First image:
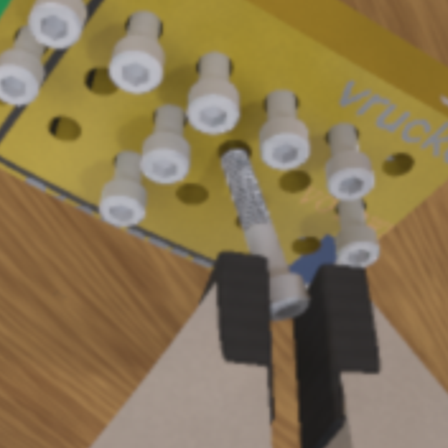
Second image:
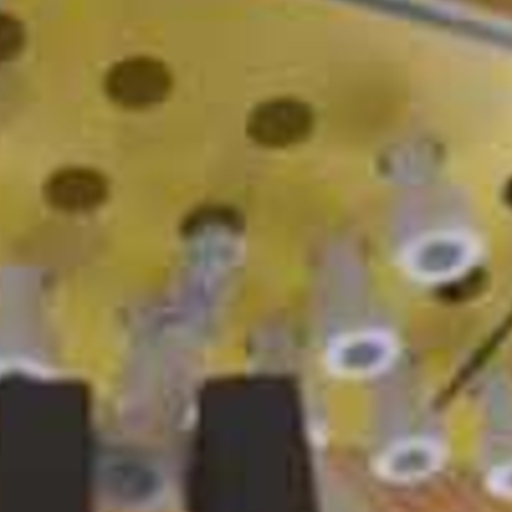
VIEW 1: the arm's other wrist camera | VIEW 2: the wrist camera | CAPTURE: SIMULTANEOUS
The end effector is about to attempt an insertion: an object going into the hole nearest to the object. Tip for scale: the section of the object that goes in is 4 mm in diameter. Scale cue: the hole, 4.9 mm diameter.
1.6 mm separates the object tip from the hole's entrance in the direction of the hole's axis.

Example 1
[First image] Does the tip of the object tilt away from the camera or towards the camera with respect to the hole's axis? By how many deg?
11° towards
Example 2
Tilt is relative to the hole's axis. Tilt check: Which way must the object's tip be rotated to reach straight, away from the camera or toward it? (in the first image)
The tip must be rotated 11° away from the camera.
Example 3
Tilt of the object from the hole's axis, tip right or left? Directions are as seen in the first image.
Left
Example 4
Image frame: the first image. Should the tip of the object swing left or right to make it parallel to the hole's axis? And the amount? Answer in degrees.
15° right
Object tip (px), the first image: (234, 157)
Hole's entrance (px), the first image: (234, 152)
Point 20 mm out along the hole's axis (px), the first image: (234, 259)
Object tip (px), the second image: (216, 244)
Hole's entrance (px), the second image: (212, 226)
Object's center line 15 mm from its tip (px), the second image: (169, 378)
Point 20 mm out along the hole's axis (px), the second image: (238, 438)
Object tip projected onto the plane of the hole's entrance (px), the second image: (214, 229)
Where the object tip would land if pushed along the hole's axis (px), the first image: (234, 150)
